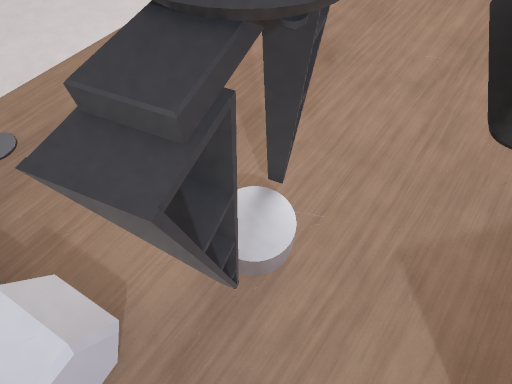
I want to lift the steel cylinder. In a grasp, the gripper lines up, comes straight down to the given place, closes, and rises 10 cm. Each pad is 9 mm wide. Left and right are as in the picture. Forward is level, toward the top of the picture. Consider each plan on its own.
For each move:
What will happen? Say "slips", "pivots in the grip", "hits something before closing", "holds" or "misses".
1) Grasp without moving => holds
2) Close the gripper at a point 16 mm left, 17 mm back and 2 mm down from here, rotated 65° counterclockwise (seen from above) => slips
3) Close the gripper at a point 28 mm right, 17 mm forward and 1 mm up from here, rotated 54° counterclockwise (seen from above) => misses
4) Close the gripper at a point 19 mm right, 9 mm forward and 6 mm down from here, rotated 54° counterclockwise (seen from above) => slips
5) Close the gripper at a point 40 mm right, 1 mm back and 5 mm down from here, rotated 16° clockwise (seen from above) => misses
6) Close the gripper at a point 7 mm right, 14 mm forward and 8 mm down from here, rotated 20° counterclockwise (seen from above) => hits something before closing
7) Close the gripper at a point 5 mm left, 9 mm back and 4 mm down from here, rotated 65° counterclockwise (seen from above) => holds
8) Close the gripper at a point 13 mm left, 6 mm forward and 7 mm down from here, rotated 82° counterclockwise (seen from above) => hits something before closing
